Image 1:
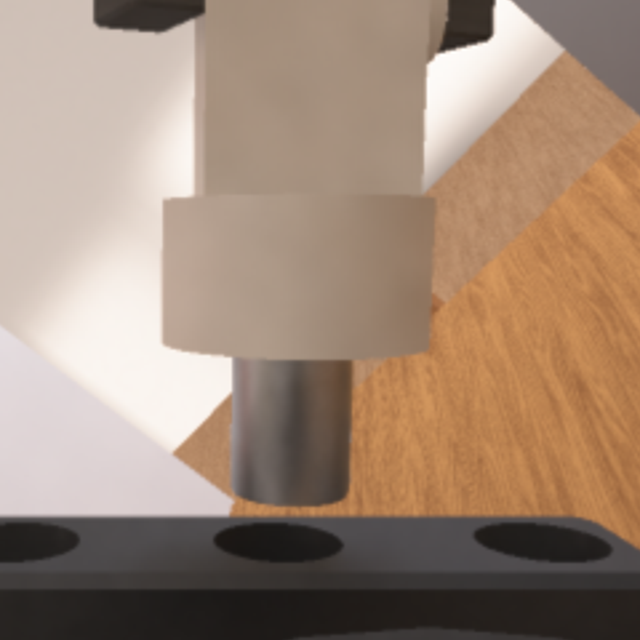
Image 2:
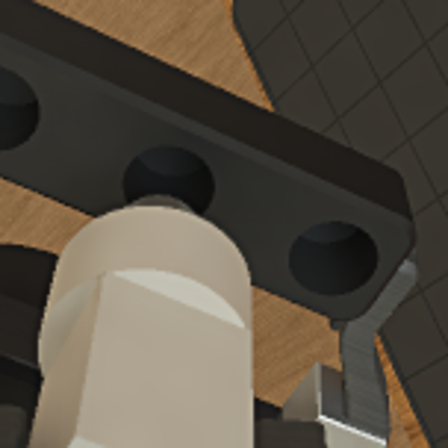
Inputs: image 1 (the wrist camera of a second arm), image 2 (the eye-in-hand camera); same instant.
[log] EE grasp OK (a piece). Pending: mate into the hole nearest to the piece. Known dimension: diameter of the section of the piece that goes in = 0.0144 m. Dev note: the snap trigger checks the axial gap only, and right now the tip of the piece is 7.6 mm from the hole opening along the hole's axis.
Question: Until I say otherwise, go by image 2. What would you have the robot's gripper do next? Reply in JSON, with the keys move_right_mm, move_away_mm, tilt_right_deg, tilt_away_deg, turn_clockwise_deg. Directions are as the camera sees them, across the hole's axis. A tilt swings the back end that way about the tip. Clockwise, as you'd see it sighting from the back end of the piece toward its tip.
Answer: {"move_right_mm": 0.7, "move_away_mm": -4.2, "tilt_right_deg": 0, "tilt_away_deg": 0, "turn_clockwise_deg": 0}
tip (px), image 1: (289, 491)
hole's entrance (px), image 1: (277, 541)
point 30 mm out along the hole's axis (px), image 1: (282, 305)
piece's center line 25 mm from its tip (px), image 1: (294, 286)
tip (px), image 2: (159, 229)
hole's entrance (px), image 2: (168, 186)
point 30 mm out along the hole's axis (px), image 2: (157, 285)
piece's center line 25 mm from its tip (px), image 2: (149, 316)
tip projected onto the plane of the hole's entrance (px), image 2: (162, 206)
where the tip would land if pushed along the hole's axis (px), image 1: (288, 551)
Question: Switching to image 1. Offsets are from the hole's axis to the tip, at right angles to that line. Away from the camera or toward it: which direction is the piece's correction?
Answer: Away from the camera.
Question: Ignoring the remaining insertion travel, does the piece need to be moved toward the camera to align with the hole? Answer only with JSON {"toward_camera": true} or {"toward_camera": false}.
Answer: {"toward_camera": false}
